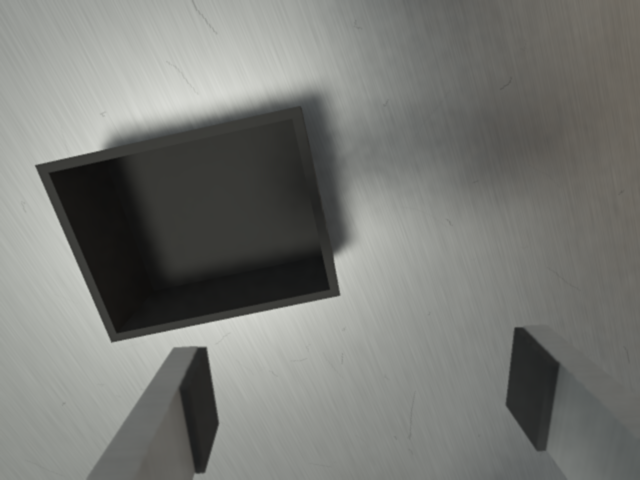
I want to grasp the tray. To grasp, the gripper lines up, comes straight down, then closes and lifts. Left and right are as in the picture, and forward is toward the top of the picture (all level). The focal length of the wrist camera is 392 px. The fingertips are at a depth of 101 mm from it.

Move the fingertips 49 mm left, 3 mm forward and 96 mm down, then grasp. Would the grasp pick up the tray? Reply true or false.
false

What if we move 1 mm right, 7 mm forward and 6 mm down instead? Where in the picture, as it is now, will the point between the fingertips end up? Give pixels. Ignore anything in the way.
(362, 338)

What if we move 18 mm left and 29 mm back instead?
(295, 465)

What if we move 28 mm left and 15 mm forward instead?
(249, 325)
